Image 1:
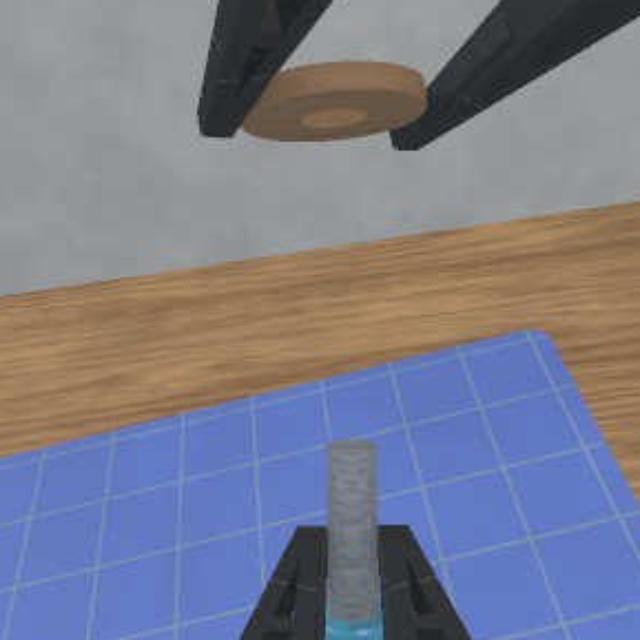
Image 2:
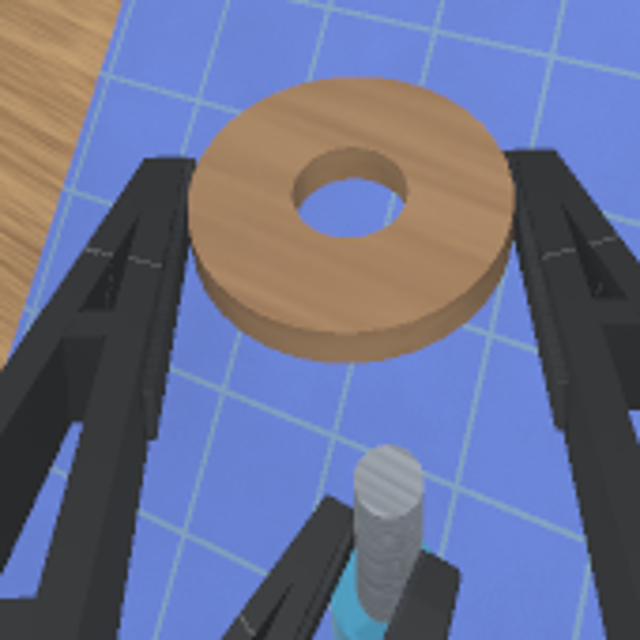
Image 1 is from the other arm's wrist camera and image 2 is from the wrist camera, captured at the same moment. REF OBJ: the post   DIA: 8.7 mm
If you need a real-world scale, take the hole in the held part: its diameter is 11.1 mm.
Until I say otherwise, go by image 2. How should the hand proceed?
Swing the held part's tail end 6 deg closer to the camera, pivoting on its leading end. Move the held part 0.4 cm right and 0.3 cm farther from the camera. Then slide it straight on.
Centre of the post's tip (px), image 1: (351, 444)
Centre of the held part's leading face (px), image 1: (333, 118)
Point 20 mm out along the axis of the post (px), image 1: (349, 328)
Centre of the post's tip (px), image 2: (388, 480)
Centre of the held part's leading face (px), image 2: (352, 223)
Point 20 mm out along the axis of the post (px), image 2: (389, 391)
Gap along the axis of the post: 5.5 cm
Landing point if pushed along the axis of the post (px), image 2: (358, 502)
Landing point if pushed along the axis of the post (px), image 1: (338, 450)
